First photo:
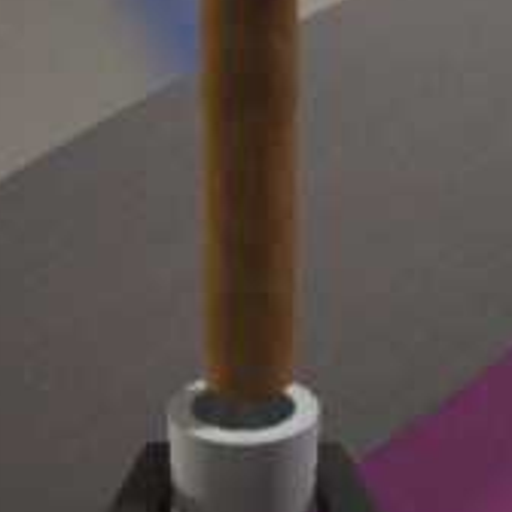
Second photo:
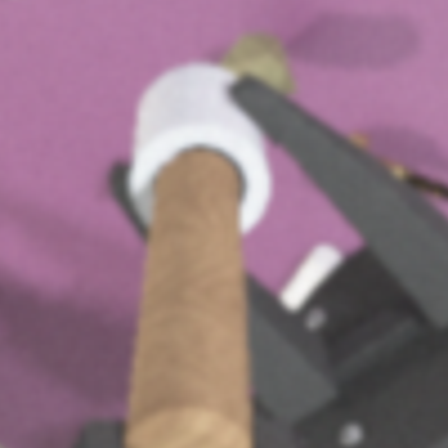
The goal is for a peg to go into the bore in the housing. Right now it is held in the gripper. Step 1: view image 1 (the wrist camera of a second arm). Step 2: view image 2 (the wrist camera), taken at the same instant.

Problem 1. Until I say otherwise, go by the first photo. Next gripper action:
Swing the peg's tail end 2 degrees nearer to the camera, pivoting on its leading end. Move the peg 2.0 mm nearer to the camera. Then guide it straight in.
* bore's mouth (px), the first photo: [243, 405]
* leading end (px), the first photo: [248, 387]
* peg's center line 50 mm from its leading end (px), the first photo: [248, 107]
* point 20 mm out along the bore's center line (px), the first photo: [242, 301]
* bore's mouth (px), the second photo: [200, 187]
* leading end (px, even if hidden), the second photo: [197, 184]
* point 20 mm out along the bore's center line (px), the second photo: [201, 237]
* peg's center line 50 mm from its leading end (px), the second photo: [192, 324]
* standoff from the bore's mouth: 2.8 mm
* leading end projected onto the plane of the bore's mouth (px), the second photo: [197, 178]
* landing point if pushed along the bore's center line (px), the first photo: [248, 401]
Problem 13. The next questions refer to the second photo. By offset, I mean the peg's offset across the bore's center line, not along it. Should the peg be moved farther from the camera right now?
Yes
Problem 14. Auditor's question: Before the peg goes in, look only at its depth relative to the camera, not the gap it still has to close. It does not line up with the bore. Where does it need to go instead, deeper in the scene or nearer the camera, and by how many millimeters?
Deeper in the scene, 2.1 mm
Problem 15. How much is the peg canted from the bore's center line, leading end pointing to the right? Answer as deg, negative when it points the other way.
1
